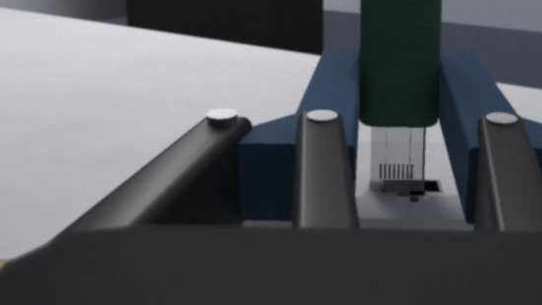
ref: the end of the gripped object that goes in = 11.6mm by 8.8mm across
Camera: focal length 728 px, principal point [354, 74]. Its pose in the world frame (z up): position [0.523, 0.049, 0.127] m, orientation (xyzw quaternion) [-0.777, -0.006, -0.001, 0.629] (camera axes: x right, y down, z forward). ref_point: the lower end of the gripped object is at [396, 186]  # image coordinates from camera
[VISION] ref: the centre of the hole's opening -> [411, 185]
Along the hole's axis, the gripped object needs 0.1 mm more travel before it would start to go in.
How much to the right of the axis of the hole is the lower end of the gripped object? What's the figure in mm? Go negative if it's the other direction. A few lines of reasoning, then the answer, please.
Tip at [396, 186], hole at [411, 185]
Gap along the axis ≈ 0.1 mm
Pushed straight in, it lands at [396, 186]
Its miss has a component of 14.9 px left
Scale that way ≈ 4.55 px/mm
Offset = 14.9 / 4.55 = 3.3 mm
So: -3.3

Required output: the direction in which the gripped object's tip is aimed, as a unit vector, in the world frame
[0.00, 0.00, -1.00]

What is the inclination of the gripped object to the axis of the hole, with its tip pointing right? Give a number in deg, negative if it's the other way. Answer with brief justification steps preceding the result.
Tip at [396, 186]
30 mm back along its center line: [399, 51]
If it were straight, that would be at [399, 51]
The difference has a component of 0.0 px right
At about 4.74 px/mm, that's 0.0 / 4.74 = 0.0 mm
Its top leans asin(0.0 / 30) = 0° that way
So: 0

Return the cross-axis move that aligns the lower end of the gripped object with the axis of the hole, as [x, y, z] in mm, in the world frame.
[3.3, 0.7, 0.0]

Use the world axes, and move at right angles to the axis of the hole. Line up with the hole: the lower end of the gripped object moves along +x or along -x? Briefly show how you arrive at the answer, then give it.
Move right ≈ 3.3 mm, along [1.00, -0.07, 0.00]
Move to the far side ≈ 1.0 mm, along [0.07, 1.00, 0.00]
x: 3.3 × 1.0 + 1.0 × 0.07 = 3.4 mm
So: +x

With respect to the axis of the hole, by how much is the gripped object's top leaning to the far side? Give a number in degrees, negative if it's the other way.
0

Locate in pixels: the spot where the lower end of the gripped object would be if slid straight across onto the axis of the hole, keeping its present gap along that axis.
[411, 185]
